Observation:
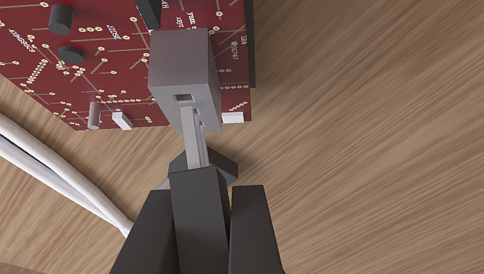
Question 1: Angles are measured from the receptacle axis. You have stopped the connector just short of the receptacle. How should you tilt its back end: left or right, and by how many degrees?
Left, 8°
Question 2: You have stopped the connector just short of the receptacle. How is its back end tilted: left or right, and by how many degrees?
Right, 8°
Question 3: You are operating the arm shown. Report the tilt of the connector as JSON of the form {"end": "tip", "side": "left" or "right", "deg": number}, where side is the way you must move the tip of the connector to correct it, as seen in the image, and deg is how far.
{"end": "tip", "side": "right", "deg": 8}
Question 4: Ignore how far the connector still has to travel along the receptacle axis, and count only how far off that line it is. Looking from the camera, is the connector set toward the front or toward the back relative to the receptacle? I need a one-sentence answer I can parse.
It is set toward the front.
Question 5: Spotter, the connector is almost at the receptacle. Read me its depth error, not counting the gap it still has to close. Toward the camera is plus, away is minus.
+7.4 mm
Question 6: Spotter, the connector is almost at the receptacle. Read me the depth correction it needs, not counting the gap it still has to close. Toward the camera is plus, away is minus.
-7.4 mm
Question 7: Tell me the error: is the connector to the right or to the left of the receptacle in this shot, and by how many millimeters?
To the right, 0.8 millimeters
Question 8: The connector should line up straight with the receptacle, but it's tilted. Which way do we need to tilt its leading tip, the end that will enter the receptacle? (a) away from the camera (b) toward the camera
a
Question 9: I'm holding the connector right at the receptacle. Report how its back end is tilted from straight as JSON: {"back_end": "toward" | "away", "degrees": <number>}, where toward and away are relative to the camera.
{"back_end": "away", "degrees": 6}
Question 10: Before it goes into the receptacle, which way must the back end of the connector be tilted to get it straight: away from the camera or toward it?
The back end must be tilted 6° toward the camera.
